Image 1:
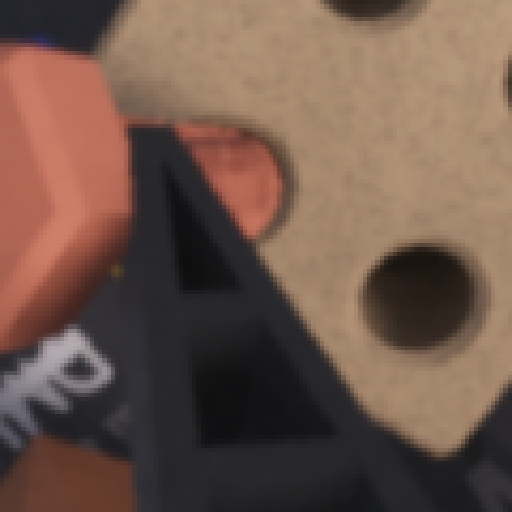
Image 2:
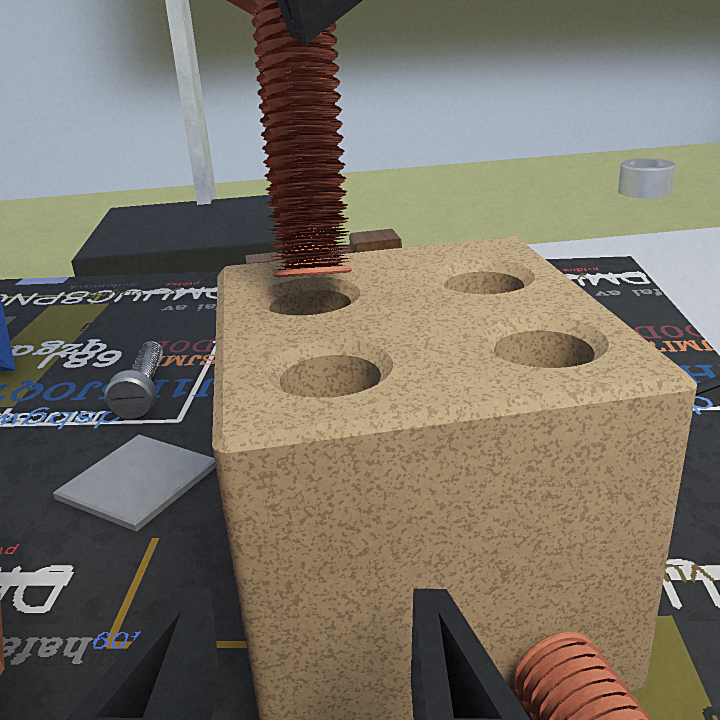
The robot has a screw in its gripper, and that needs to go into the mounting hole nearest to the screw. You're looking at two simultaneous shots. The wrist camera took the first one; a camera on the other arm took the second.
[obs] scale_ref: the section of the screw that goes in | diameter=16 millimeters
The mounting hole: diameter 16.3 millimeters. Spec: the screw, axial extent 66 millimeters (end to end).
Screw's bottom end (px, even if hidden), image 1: [224, 187]
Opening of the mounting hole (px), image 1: [223, 185]
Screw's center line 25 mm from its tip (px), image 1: [142, 189]
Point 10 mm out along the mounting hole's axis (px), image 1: [214, 203]
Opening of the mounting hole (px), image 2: [309, 295]
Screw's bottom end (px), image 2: [312, 274]
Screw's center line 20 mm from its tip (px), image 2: [305, 170]
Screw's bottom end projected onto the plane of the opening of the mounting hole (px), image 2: [314, 294]
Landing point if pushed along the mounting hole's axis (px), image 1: [228, 180]
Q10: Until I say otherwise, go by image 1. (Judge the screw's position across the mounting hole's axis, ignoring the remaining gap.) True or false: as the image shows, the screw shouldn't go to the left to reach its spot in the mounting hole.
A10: False
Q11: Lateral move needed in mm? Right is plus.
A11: -0.6 mm
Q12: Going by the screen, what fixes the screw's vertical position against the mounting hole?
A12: Bring it lower
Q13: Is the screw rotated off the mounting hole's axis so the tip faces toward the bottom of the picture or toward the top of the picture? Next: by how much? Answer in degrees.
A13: 12 deg down
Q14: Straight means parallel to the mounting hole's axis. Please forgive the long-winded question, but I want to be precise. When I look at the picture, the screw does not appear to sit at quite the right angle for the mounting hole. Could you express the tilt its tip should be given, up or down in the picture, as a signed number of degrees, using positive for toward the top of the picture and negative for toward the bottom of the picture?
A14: +12°
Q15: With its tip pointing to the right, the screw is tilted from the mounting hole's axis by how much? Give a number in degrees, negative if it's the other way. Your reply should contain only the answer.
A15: 15
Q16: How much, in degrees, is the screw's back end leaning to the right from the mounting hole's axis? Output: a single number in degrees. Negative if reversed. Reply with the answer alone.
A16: -15
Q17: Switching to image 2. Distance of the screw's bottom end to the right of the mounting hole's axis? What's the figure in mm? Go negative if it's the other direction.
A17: 1.0
